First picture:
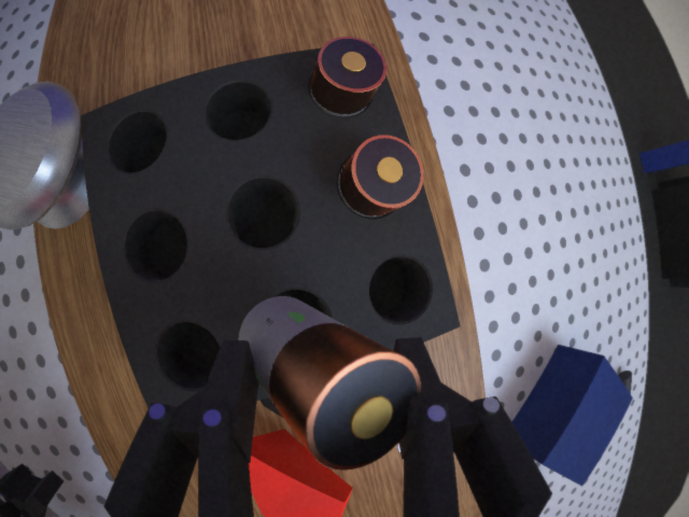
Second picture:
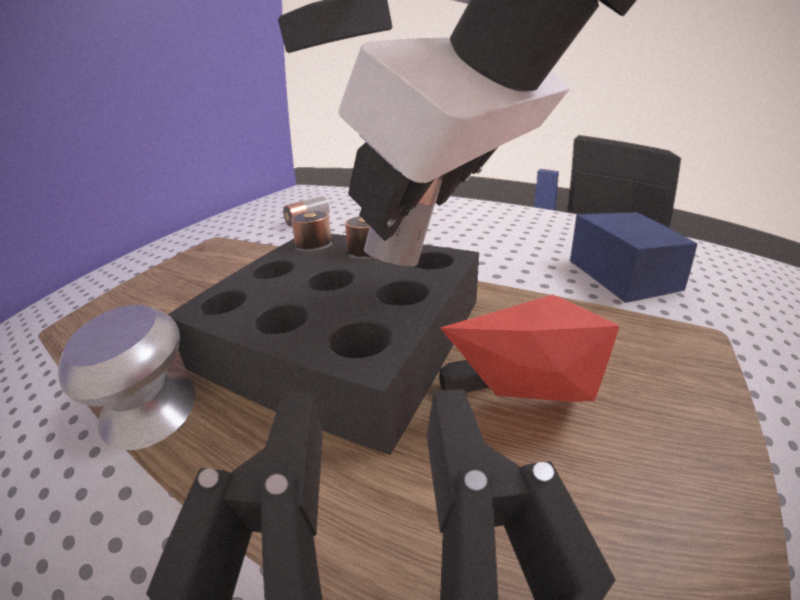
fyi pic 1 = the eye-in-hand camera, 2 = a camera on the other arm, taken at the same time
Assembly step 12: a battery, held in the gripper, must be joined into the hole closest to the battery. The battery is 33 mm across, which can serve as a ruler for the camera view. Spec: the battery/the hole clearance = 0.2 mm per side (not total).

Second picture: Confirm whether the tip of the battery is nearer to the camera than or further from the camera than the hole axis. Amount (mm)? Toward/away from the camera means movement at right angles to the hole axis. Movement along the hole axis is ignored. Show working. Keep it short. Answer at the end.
Tip at [390, 256], hole at [401, 291]
Gap along the axis ≈ 27.3 mm
Pushed straight in, it lands at [392, 296]
Its miss has a component of 4.5 px nearer to the camera
Scale that way ≈ 0.75 px/mm
Offset = 4.5 / 0.75 = 6.0 mm
Answer: nearer, 6.0 mm
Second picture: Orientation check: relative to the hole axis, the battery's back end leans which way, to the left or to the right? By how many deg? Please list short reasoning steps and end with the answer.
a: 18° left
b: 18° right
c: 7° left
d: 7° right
Tip at [390, 256]
10 mm back along its center line: [395, 240]
If it were straight, that would be at [389, 241]
The difference has a component of 5.2 px to the right
At about 1.7 px/mm, that's 5.2 / 1.7 = 3.1 mm
Its back end leans asin(3.1 / 10) = 18° that way, so its tip points to the left
Answer: b
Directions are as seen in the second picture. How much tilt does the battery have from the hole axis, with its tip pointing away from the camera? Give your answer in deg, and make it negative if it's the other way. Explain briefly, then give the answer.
Tip at [390, 256]
10 mm back along its center line: [395, 240]
If it were straight, that would be at [389, 241]
The difference has a component of 0.9 px further from the camera
At about 0.59 px/mm, that's 0.9 / 0.59 = 1.5 mm
Its back end leans asin(1.5 / 10) = 9° that way, so its tip points nearer to the camera
Answer: -9
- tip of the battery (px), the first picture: [279, 337]
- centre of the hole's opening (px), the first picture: [295, 325]
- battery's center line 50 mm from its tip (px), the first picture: [346, 396]
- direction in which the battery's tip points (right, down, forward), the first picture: [-0.52, -0.11, 0.85]
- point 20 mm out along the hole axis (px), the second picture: [400, 263]
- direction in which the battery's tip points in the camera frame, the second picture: [-0.27, 0.91, 0.32]
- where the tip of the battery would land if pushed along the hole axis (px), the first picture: [278, 324]
